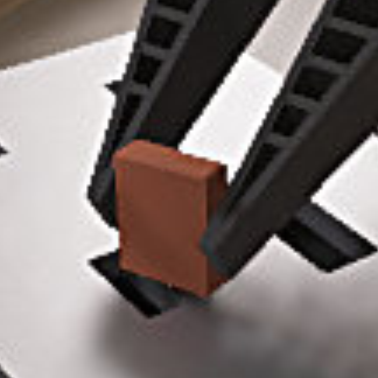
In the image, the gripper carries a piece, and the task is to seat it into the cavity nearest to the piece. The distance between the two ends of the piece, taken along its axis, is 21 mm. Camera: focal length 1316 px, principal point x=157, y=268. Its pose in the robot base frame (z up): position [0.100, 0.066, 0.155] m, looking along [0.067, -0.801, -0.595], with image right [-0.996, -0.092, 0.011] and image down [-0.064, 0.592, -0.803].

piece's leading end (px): x=174, y=276
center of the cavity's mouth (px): x=134, y=281
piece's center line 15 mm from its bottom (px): x=171, y=194
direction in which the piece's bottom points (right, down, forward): [0.04, 0.86, 0.50]
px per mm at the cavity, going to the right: 6.1
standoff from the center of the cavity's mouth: 1 mm
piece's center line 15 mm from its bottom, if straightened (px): x=176, y=199
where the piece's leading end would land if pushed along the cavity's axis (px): x=174, y=282

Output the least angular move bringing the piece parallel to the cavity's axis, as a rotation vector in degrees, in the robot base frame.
[-6, -4, 0]

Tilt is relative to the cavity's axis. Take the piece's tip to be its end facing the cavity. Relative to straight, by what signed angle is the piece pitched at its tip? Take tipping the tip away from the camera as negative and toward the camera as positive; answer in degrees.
+6°

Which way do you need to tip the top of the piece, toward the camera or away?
toward

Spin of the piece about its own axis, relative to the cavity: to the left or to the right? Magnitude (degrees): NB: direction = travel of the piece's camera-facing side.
20° right

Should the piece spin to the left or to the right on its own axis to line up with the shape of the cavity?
left

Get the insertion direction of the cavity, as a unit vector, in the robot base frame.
[0.00, 0.00, -1.00]

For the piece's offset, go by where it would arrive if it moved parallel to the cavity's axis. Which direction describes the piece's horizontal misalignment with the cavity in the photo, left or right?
Right

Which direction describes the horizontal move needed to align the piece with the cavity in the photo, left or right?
Left

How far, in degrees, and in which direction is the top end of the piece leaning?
3° to the left

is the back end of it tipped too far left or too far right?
left

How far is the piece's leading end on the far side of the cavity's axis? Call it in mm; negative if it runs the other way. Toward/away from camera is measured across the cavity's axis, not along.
0
